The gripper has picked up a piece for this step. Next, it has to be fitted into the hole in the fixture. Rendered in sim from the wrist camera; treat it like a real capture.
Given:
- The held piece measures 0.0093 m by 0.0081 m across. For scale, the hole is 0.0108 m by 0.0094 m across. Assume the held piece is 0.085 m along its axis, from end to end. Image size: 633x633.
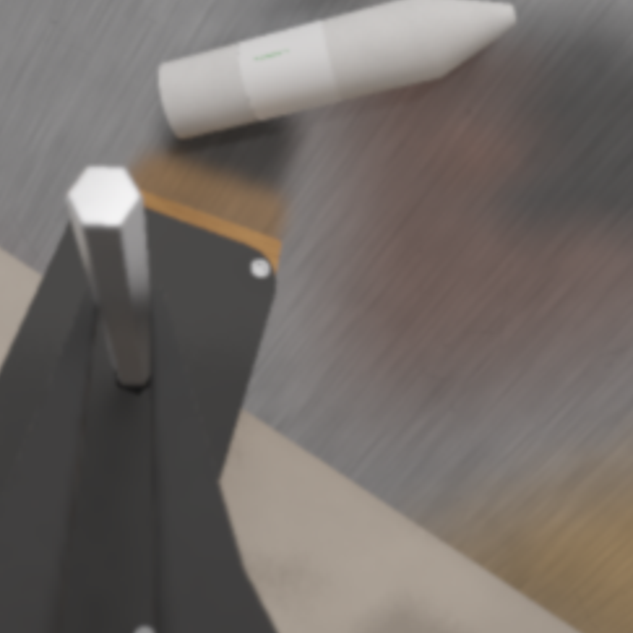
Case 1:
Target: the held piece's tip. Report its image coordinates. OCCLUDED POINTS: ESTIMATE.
(133, 365)
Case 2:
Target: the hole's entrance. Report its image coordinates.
(135, 371)
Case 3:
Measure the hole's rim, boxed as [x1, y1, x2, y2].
[113, 349, 156, 394]
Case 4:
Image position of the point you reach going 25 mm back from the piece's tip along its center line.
(128, 333)
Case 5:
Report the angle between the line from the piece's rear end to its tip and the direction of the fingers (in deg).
46 degrees
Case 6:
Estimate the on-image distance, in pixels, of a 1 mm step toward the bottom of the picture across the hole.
4.4
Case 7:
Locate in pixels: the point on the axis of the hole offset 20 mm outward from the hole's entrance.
(136, 352)
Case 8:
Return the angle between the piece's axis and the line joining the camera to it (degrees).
13 degrees
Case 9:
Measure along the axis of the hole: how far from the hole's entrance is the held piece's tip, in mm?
Can't tell exactly when looking along the axis: roughly 7 to 27 mm. A side view would help.
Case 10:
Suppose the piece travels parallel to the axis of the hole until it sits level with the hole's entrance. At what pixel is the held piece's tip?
(132, 378)
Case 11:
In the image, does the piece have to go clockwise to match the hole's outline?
Yes.
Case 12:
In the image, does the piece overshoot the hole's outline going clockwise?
No.
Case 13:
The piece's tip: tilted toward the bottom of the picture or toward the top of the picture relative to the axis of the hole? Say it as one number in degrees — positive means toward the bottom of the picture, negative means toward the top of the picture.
1
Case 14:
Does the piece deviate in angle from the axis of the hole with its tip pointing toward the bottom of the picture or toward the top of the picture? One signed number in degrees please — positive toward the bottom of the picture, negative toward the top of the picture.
1
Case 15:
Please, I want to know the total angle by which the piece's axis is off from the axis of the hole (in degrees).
4 degrees
